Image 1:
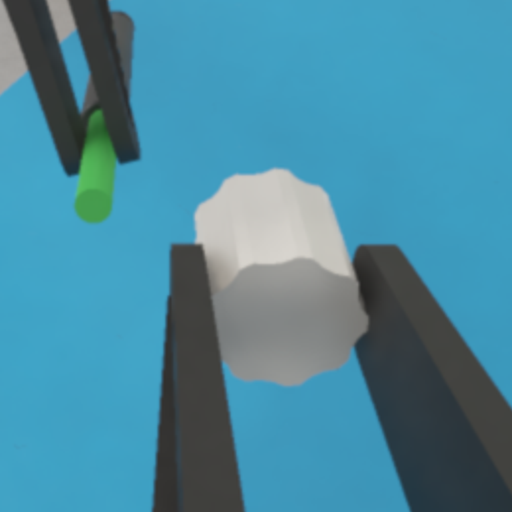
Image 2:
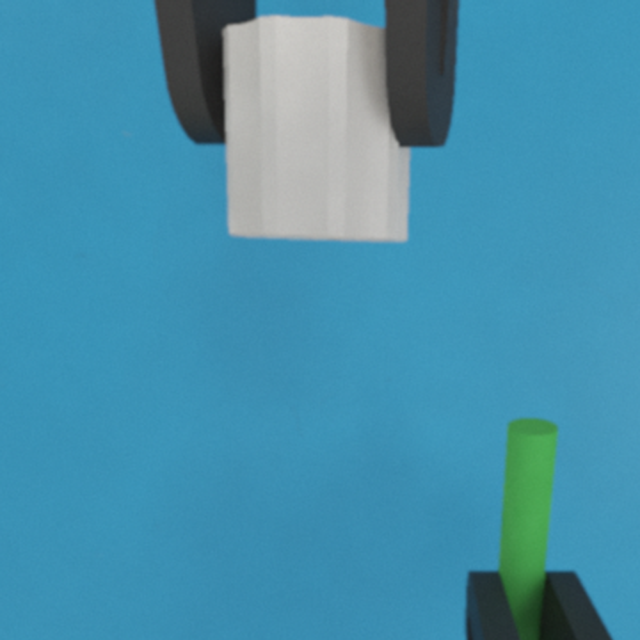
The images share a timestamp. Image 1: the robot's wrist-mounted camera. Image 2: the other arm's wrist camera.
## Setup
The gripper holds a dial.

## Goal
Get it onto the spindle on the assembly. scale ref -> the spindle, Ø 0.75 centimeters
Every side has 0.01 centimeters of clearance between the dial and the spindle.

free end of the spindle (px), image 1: (93, 206)
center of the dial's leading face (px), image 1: (264, 229)
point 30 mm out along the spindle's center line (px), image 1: (83, 281)
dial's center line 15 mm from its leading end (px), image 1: (276, 286)
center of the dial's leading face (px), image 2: (318, 239)
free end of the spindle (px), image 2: (532, 426)
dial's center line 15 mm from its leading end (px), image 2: (318, 116)
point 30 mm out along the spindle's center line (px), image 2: (549, 213)
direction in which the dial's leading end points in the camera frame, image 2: [-0.03, 0.96, 0.29]
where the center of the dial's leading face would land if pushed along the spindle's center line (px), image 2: (325, 426)
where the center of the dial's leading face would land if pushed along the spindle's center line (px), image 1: (246, 169)
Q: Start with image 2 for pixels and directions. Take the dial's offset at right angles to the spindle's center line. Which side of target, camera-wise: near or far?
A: Near.
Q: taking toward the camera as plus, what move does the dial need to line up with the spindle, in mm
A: -2 mm
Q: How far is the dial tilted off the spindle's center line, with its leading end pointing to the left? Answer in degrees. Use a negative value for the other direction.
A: 1
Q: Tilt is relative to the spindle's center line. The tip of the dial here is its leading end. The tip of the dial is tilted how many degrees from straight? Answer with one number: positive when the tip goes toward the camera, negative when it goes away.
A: +9°
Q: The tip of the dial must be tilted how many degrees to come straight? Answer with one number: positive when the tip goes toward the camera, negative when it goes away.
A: -9°
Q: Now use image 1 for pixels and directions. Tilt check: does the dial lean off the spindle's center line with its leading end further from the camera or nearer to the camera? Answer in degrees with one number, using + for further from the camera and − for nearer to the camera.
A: -9
